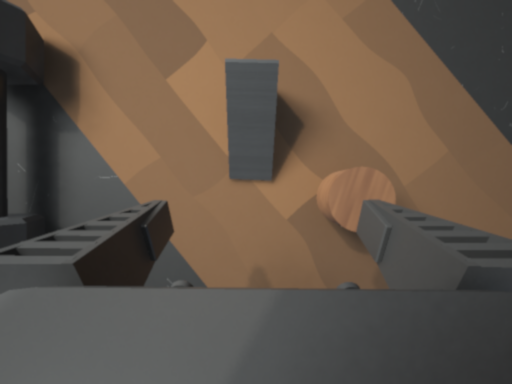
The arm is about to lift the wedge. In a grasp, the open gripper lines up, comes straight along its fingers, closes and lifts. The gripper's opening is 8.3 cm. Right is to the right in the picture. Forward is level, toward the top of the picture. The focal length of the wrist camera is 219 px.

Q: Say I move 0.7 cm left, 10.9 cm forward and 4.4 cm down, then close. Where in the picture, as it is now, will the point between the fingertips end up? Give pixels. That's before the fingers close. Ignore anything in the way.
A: [253, 37]

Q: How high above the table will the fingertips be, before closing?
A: 2.6 cm

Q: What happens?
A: The fingers miss it, and close on air.
